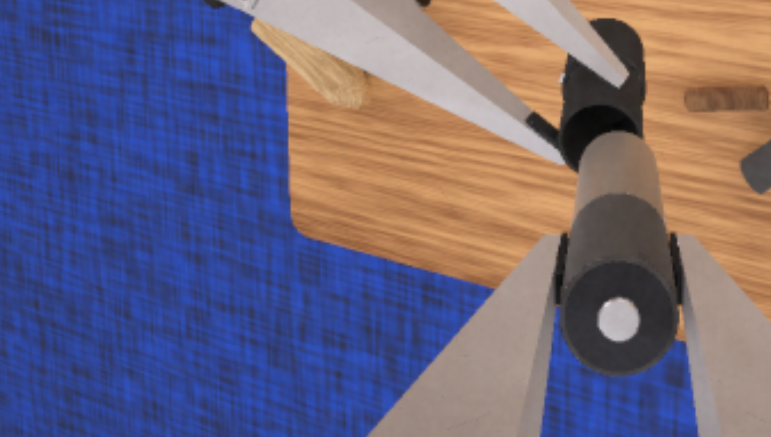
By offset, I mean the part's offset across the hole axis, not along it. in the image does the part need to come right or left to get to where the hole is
left

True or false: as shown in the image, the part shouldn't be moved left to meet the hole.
False

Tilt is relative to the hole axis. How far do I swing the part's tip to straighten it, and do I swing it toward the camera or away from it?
12°, toward the camera

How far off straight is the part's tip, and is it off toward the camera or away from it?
12°, away from the camera

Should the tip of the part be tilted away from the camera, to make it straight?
No

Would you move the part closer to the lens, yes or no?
Yes
